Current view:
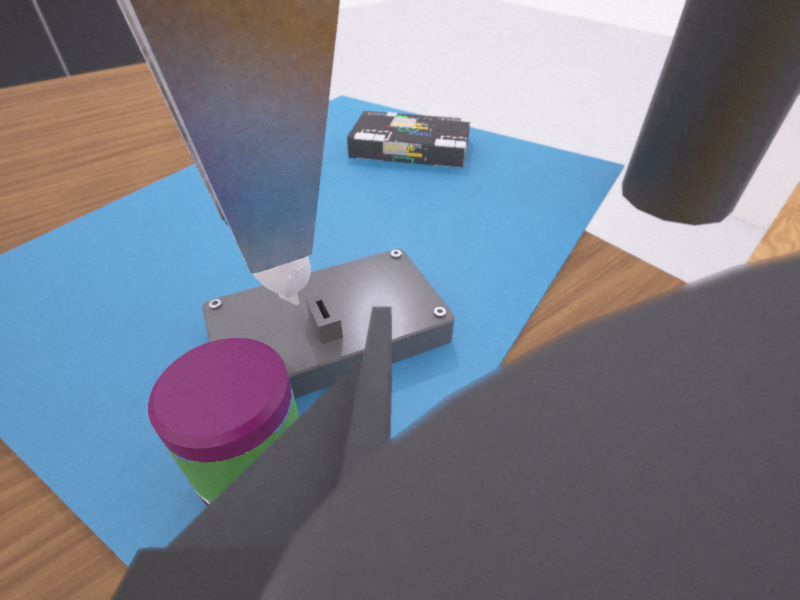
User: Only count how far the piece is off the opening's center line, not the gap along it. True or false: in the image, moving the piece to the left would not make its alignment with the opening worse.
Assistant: False
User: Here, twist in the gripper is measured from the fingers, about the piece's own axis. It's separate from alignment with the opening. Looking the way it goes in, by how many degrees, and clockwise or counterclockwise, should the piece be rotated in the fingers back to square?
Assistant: It should be rotated 22.6° clockwise back to square.
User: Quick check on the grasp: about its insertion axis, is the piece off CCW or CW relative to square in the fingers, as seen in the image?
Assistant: CCW
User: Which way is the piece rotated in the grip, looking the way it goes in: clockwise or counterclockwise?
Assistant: counterclockwise
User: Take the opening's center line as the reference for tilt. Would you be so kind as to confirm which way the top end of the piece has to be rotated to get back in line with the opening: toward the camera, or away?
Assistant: Toward
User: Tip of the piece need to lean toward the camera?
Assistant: No
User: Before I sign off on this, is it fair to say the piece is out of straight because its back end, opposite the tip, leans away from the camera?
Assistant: Yes
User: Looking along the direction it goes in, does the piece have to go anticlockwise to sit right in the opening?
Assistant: No
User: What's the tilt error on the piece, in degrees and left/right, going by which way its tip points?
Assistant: 3.2° right
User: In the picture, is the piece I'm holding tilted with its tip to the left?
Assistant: No
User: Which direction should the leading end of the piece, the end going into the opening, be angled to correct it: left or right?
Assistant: left
